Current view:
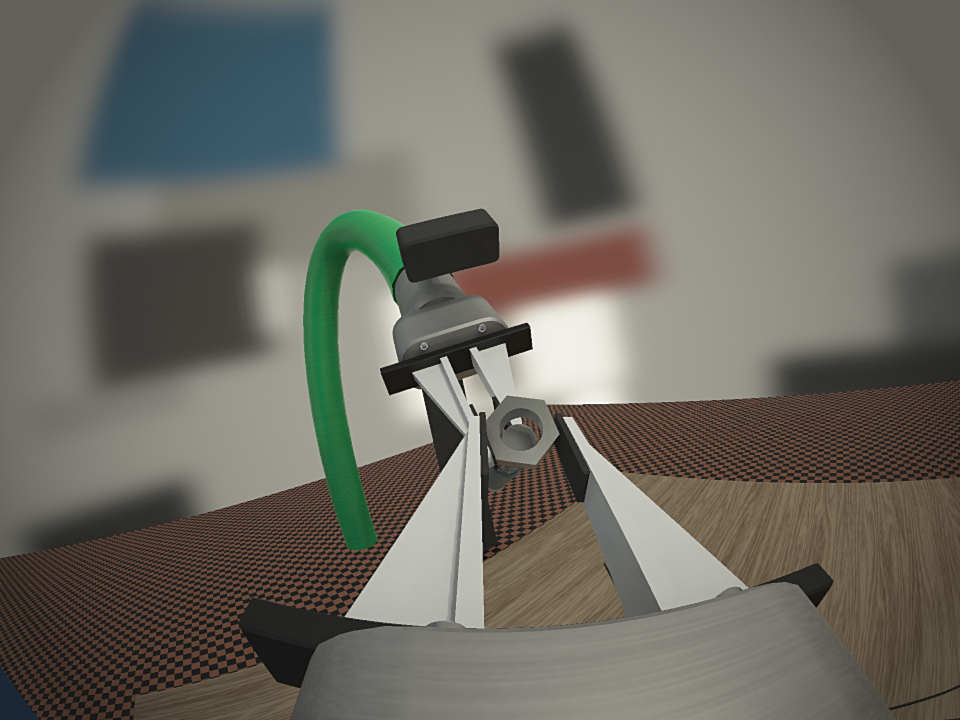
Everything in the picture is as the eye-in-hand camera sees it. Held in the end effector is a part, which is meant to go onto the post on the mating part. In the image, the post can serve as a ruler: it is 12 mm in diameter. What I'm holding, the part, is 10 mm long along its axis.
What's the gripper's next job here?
Swing the part's back end 9° to the right, pivoting on its leading end. Then slide it straight on.
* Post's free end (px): [519, 440]
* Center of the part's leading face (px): [521, 437]
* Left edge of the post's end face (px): [501, 440]
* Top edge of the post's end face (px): [518, 423]
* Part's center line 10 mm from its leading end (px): [520, 429]
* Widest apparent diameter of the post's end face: 35 px
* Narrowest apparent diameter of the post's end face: 34 px
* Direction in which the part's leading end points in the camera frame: [0.13, 0.41, 0.90]
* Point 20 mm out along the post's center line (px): [528, 426]
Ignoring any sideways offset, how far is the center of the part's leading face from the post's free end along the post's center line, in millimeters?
Hard to tell when looking along the axis: about 0 to 10 mm. A look from the side would settle it.
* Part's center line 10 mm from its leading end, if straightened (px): [526, 429]
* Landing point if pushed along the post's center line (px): [519, 440]
